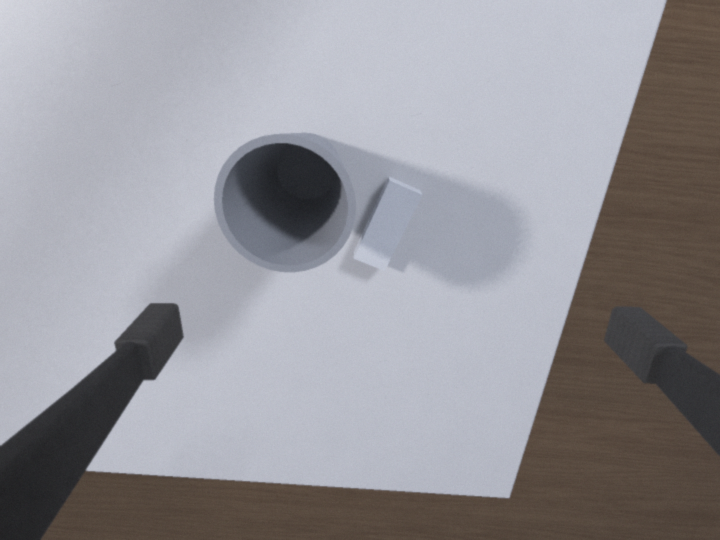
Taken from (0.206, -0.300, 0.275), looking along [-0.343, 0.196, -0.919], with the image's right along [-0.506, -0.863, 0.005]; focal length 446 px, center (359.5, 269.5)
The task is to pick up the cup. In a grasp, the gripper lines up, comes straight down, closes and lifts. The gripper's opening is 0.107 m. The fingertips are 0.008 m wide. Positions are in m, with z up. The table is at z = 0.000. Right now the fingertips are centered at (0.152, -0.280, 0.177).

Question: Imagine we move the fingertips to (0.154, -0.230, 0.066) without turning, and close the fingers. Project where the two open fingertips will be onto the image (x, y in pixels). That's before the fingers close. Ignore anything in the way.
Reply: (182, 251) and (396, 253)

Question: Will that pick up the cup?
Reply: No
